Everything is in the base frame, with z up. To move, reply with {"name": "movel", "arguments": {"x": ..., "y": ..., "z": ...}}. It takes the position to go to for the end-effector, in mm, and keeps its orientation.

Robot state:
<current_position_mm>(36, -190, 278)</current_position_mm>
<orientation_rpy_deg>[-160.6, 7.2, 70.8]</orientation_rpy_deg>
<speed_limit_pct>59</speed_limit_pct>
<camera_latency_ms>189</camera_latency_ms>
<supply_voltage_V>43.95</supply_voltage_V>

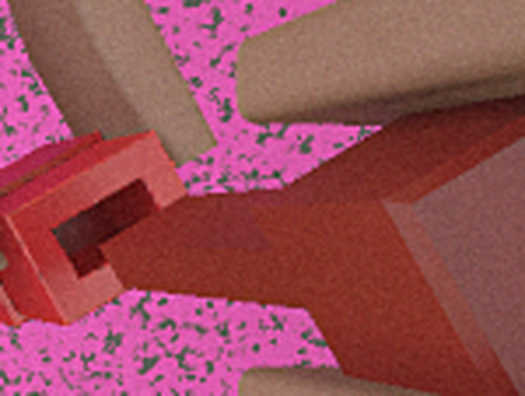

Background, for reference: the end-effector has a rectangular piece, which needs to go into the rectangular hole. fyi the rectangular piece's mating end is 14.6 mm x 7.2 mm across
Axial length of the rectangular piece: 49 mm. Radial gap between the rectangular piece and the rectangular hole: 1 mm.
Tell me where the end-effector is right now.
(36, -190, 278)
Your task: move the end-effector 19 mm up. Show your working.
Now at (36, -190, 278)
Move by (0, 0, 19)
x: 36 + 0 = 36
y: -190 + 0 = -190
z: 278 + 19 = 297
Final answer: {"name": "movel", "arguments": {"x": 36, "y": -190, "z": 297}}
